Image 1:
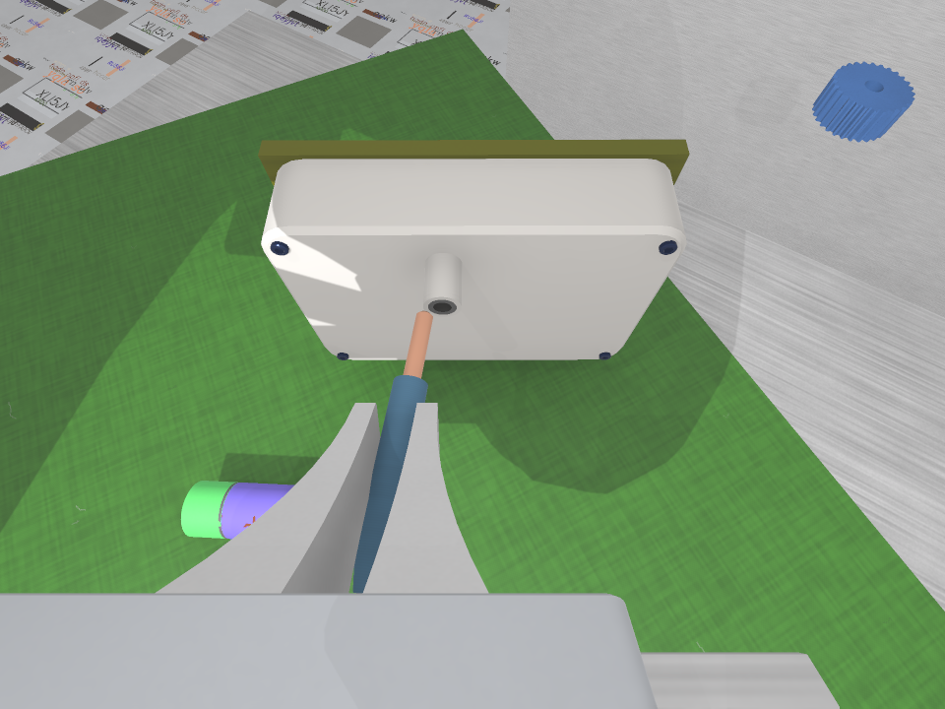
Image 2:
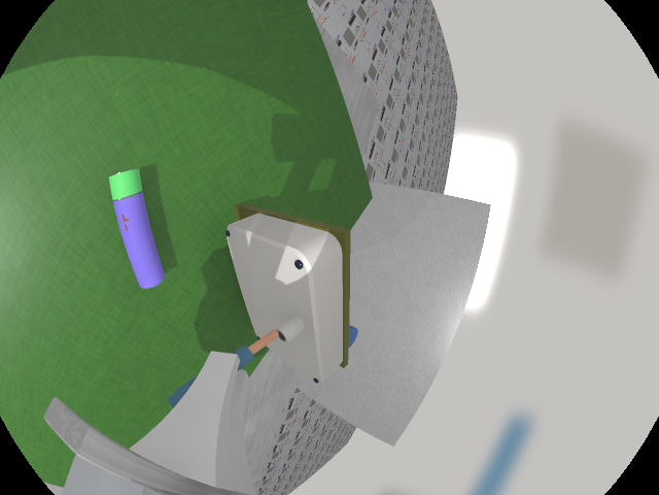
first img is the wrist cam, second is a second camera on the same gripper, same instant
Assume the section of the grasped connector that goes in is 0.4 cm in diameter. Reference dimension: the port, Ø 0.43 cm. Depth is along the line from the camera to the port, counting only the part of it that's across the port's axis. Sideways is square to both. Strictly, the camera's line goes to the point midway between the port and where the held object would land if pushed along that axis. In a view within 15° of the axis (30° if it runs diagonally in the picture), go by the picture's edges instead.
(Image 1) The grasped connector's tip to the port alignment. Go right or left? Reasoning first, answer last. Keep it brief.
Tip at (425, 314), port at (442, 307)
Gap along the axis ≈ 1.7 mm
Pushed straight in, it lands at (425, 307)
Its miss has a component of 16.9 px left
Scale that way ≈ 4.26 px/mm
Offset = 16.9 / 4.26 = 4.0 mm
Final answer: Right
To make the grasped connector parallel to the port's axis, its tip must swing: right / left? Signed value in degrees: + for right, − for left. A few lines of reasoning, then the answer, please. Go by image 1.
Tip at (425, 314)
50 mm back along its center line: (378, 539)
If it were straight, that would be at (414, 543)
The difference has a component of 35.2 px left
At about 5.4 px/mm, that's 35.2 / 5.4 = 6.5 mm
Its tail end leans asin(6.5 / 50) = 7° that way, so its tip points right
Final answer: -7
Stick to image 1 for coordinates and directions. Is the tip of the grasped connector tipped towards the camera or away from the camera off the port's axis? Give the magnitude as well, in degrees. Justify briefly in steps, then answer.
If it were straight, the grasped connector would be seen about 60° from end-on
It's seen about 57° from end-on
Its tail end leans 60 - 57 = 3° towards the camera, so its tip points away from the camera
Final answer: 3° away
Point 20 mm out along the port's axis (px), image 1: (439, 386)
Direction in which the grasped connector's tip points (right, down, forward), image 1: [0.12, -0.87, 0.48]
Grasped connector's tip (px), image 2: (276, 332)
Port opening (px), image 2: (281, 336)
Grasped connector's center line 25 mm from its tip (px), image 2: (236, 361)
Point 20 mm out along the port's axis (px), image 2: (250, 360)
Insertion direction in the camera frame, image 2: [0.61, -0.38, 0.69]
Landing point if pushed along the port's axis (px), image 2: (279, 330)
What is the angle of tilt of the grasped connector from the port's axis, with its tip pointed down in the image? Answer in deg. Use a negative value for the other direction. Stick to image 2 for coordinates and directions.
+1
